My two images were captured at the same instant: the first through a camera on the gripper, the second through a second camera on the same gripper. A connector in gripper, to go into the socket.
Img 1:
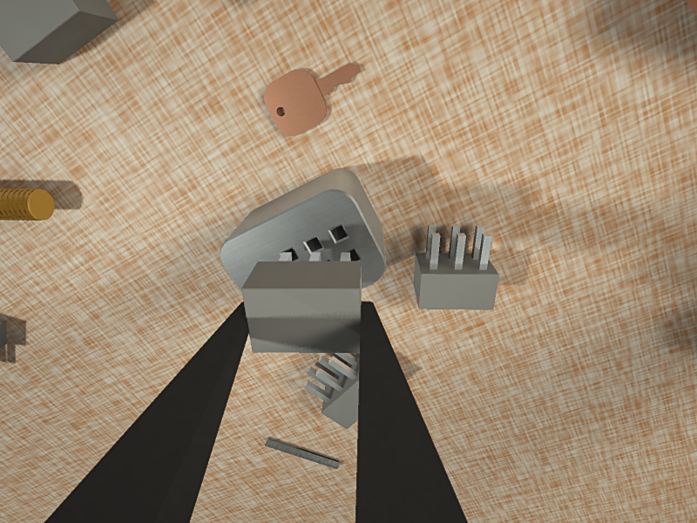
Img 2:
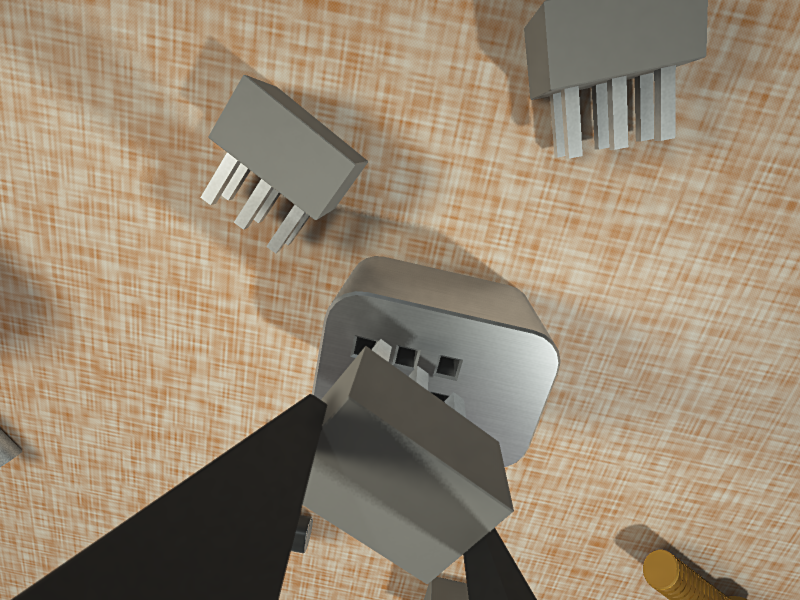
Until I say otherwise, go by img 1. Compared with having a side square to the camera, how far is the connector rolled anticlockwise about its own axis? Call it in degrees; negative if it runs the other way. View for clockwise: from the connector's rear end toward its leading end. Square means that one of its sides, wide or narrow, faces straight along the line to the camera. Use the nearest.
16.8
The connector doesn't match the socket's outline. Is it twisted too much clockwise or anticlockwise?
clockwise
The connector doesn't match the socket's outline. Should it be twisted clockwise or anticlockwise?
anticlockwise
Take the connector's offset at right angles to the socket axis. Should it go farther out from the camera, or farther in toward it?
Farther in toward the camera, 1.8 mm.
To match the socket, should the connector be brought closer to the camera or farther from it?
Closer
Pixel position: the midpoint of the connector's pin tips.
(317,269)
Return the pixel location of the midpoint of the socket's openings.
(320,257)
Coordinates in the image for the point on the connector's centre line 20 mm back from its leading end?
(310,294)
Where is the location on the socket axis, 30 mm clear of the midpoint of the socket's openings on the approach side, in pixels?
(311,292)
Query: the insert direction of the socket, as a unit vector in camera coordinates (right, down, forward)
[0.05, -0.43, 0.90]
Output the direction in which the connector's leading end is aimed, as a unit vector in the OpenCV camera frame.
[0.05, -0.43, 0.90]
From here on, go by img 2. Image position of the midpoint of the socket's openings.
(401,376)
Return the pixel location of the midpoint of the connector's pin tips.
(404,389)
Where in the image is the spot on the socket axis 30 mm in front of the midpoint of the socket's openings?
(391,444)
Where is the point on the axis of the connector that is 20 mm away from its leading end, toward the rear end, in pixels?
(398,437)
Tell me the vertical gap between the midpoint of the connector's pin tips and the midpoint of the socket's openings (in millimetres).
8.7
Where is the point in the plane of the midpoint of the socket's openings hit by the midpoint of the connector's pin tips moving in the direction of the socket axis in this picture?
(406,373)
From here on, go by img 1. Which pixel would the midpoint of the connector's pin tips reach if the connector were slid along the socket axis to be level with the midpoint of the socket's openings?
(319,260)
